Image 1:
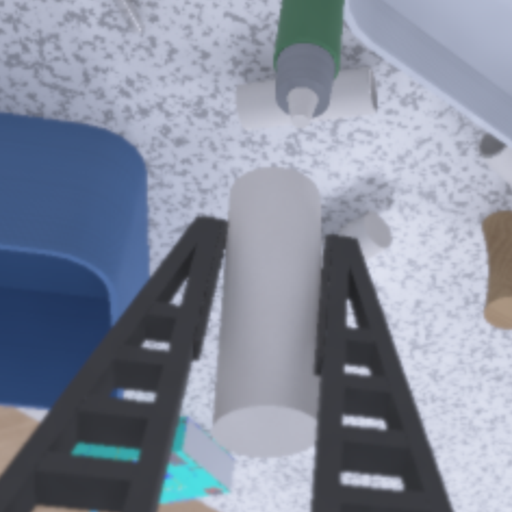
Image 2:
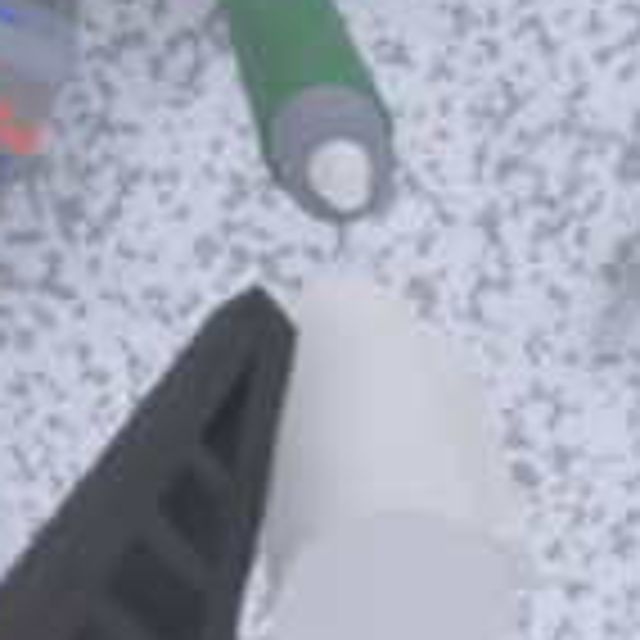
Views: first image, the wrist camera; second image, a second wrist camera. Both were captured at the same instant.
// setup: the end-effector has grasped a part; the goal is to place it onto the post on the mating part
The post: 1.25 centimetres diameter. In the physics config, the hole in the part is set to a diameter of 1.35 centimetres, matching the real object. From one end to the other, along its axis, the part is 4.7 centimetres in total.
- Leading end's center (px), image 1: (275, 196)
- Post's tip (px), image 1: (300, 121)
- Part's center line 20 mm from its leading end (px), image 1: (272, 287)
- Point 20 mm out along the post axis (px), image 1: (292, 195)
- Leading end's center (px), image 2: (344, 366)
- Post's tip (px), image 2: (348, 192)
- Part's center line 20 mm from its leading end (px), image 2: (363, 458)
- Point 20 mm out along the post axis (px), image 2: (376, 263)
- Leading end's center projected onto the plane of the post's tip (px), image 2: (311, 258)
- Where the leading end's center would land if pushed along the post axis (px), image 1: (288, 93)

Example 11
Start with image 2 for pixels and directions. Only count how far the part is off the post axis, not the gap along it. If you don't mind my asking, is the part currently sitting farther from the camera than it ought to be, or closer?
farther

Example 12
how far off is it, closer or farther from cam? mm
farther, 5.2 mm

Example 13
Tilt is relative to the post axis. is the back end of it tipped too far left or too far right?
left

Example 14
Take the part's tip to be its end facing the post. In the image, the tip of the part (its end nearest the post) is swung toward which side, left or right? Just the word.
right

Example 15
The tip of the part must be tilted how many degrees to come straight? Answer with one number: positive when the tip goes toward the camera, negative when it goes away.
+3°

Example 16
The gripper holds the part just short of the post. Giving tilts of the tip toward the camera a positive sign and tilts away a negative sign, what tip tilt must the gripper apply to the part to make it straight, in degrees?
+3°

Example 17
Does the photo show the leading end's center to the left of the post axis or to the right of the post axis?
Left

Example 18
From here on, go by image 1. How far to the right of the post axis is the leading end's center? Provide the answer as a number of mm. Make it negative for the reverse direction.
-3.0
